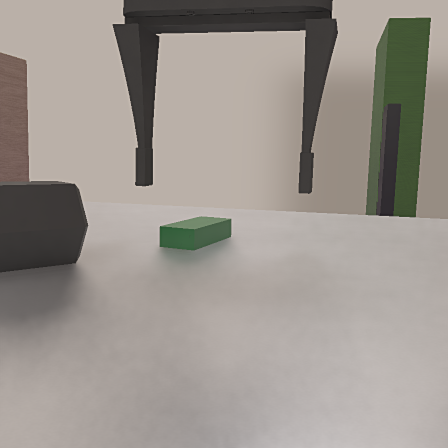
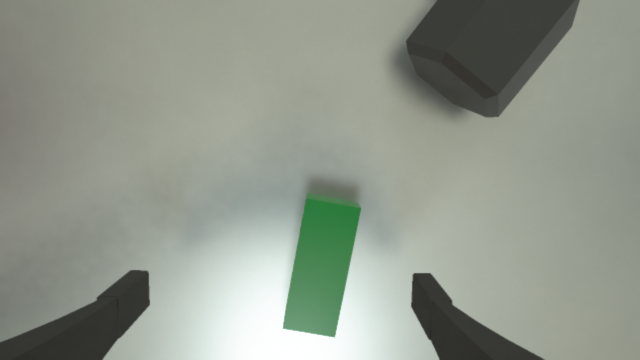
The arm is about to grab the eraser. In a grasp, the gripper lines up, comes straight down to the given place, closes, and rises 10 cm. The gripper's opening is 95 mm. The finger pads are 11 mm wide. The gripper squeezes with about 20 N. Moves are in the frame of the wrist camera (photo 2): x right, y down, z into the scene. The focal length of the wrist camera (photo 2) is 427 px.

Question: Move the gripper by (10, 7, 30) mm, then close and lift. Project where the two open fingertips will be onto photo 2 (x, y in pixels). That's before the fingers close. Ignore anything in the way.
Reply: (199, 286) and (418, 288)

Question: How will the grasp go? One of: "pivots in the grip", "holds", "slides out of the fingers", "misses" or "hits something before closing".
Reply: holds

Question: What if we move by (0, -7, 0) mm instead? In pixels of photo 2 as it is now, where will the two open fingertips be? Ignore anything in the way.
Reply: (149, 267) and (411, 270)

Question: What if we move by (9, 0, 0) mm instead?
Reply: (175, 288) and (436, 290)

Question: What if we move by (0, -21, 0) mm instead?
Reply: (149, 228) and (411, 231)

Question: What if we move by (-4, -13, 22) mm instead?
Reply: (161, 241) and (390, 244)

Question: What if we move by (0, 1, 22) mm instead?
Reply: (170, 278) and (400, 280)
